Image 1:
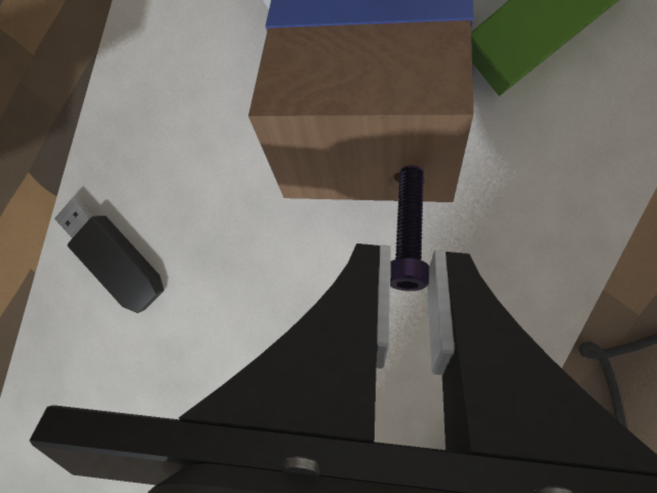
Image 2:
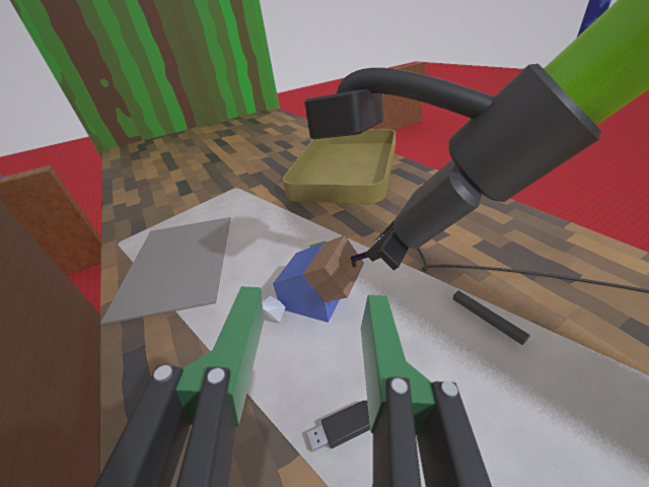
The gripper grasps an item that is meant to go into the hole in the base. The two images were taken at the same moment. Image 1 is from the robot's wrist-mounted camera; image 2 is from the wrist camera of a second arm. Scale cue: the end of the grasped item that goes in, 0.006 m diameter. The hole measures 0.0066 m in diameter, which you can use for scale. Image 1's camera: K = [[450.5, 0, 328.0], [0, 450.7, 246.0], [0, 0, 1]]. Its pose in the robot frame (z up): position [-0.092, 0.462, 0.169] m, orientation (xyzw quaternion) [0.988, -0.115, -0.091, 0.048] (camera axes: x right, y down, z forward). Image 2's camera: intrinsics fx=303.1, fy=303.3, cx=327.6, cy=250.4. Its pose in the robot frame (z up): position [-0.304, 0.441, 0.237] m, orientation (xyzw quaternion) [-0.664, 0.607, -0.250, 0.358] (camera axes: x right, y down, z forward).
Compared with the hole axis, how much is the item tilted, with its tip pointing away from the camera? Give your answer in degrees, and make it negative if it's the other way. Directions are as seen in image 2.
0.0
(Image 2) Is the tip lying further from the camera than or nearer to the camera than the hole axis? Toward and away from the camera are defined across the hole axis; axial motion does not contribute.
nearer
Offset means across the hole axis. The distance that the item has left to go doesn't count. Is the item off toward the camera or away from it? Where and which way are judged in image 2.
toward
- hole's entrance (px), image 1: (406, 181)
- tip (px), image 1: (411, 171)
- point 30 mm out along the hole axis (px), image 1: (401, 293)
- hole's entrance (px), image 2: (354, 263)
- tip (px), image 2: (352, 259)
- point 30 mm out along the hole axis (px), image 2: (381, 255)
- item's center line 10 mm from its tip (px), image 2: (361, 256)
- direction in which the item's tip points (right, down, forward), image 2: [-0.73, 0.26, 0.63]
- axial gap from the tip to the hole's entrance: 0.02 cm
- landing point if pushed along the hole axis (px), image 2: (352, 259)
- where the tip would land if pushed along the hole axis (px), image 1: (411, 171)
